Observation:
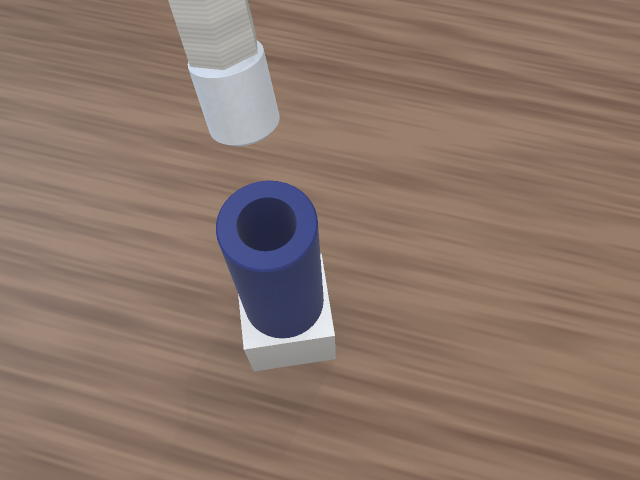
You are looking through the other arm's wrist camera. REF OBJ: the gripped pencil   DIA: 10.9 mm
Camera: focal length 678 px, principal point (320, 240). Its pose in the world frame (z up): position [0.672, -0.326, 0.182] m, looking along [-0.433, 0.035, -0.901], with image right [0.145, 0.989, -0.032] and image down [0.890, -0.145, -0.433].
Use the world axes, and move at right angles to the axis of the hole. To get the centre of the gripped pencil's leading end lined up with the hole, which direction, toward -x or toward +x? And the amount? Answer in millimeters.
0 mm
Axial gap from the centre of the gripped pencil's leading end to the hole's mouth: 33 mm
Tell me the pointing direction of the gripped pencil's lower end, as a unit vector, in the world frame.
[0.34, 0.08, -0.94]
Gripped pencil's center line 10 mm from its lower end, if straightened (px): (236, 86)
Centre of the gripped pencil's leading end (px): (246, 128)
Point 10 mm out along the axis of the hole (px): (261, 199)
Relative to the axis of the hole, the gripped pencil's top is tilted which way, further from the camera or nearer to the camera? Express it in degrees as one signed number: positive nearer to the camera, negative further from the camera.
-21
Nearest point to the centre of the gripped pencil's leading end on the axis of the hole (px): (244, 126)
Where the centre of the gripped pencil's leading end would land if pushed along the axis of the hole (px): (267, 225)
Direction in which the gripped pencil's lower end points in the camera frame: [0.16, 0.70, 0.70]
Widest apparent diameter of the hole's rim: 60 px
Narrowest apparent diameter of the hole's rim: 53 px
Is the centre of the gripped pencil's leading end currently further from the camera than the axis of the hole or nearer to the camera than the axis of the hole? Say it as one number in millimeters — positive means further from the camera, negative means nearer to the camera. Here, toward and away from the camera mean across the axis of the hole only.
0
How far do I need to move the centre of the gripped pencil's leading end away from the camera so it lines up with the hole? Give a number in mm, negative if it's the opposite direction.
0
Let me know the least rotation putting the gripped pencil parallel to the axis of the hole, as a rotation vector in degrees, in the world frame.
[-5, 20, 0]
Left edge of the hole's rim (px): (236, 230)
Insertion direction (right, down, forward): [0.03, 0.43, 0.90]
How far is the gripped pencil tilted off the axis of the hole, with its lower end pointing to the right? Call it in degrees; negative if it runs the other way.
3
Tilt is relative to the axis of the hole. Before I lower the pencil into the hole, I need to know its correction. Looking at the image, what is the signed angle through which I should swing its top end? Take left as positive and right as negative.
-3°
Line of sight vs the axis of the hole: 28°
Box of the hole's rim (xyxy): [236, 197, 296, 251]
